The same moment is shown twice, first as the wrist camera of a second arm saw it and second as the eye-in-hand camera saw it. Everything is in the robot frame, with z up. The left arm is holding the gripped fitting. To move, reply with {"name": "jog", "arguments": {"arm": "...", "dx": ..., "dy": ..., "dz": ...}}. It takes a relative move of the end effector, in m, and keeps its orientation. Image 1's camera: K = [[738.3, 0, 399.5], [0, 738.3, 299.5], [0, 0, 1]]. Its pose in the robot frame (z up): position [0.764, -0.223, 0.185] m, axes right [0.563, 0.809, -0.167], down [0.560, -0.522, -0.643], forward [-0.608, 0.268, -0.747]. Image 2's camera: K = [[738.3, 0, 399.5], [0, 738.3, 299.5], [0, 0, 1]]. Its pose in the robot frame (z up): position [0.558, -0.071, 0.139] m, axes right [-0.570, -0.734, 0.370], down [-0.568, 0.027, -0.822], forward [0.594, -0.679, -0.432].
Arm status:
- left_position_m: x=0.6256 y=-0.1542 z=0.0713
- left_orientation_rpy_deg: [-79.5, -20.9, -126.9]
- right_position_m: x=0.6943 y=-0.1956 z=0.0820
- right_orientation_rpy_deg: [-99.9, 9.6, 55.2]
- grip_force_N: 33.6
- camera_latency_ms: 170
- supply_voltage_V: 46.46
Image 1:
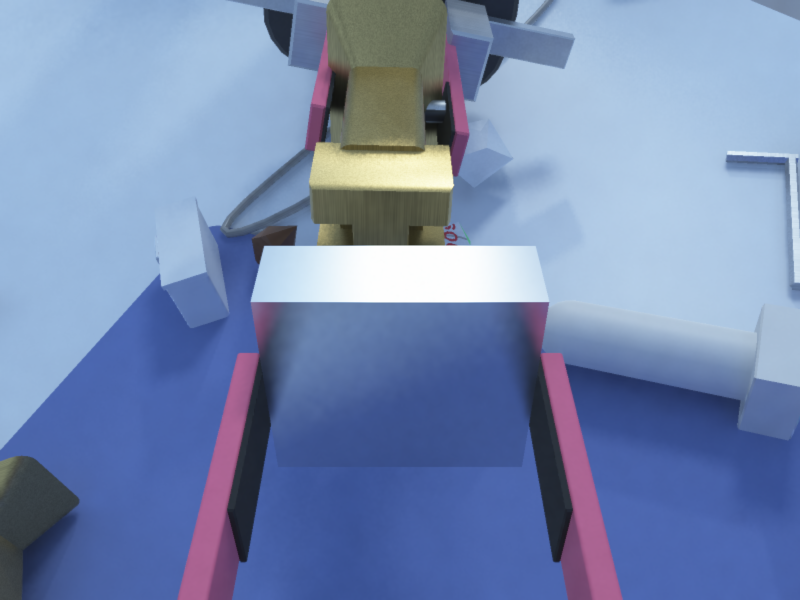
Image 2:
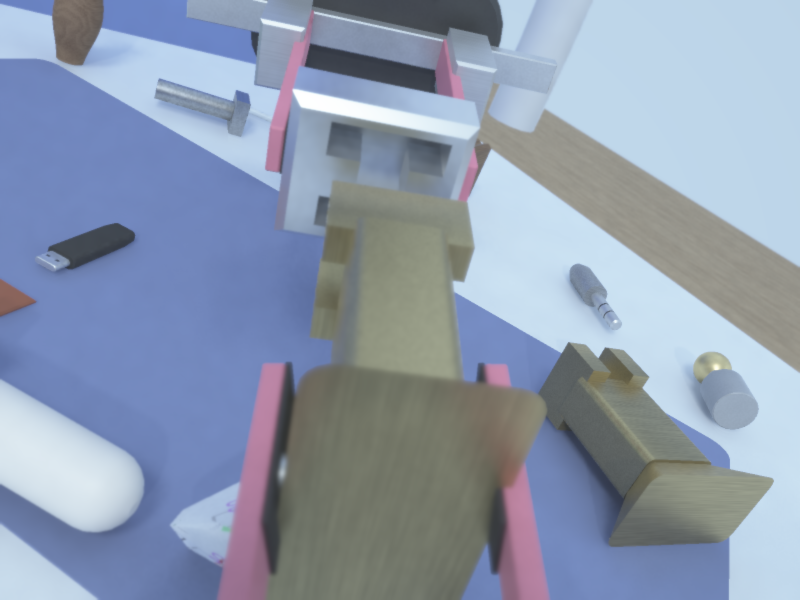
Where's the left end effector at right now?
x=0.6256 y=-0.1542 z=0.0713
